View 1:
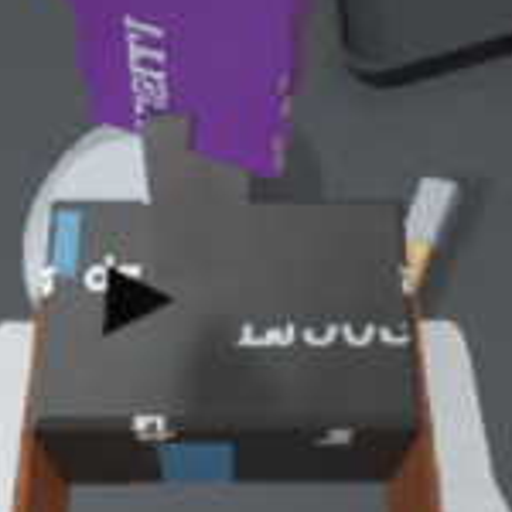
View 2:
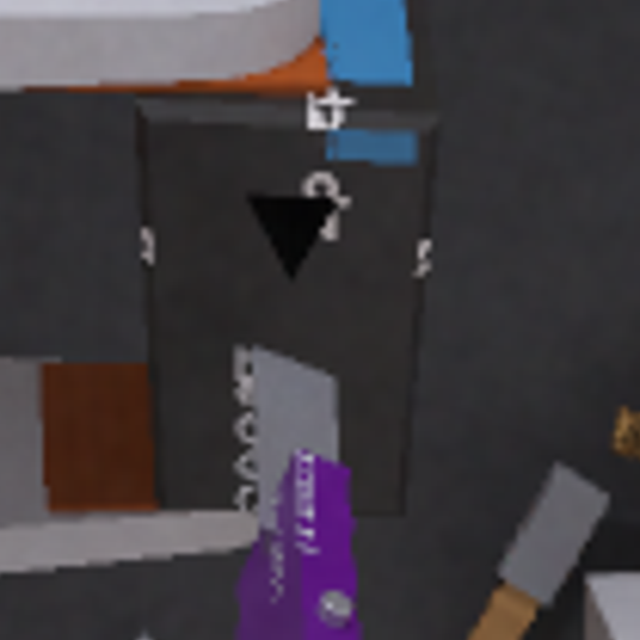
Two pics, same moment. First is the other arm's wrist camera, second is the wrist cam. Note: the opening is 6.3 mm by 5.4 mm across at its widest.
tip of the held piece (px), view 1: (196, 253)
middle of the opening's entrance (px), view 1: (128, 299)
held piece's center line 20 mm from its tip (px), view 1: (190, 53)
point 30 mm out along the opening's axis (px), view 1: (65, 18)
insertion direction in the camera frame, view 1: [-0.02, 0.41, 0.91]
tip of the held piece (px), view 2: (284, 382)
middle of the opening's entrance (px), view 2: (292, 225)
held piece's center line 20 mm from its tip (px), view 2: (293, 590)
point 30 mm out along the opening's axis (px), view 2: (307, 524)
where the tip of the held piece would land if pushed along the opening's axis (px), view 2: (281, 307)
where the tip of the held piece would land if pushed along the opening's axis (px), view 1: (199, 307)

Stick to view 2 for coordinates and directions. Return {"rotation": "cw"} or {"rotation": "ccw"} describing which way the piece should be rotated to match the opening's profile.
{"rotation": "ccw"}

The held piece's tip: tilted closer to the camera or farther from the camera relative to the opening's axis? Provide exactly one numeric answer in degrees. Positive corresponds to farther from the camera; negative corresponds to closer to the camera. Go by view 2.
-1

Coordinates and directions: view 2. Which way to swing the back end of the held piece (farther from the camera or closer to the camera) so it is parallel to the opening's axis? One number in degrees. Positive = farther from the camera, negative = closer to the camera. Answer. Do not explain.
-1

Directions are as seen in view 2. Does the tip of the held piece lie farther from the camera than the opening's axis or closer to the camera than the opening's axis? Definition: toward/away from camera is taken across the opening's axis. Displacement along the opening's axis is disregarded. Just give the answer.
farther

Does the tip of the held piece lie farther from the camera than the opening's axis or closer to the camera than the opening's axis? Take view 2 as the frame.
farther

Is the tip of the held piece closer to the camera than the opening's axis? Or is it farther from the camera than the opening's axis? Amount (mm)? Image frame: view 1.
closer, 1.4 mm

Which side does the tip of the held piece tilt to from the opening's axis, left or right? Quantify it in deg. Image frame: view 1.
left, 1°

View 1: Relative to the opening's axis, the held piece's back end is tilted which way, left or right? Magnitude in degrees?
right, 1°

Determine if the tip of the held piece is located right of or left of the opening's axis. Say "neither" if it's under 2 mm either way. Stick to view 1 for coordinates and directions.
right

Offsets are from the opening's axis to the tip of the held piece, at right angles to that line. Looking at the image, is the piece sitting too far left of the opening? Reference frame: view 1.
No
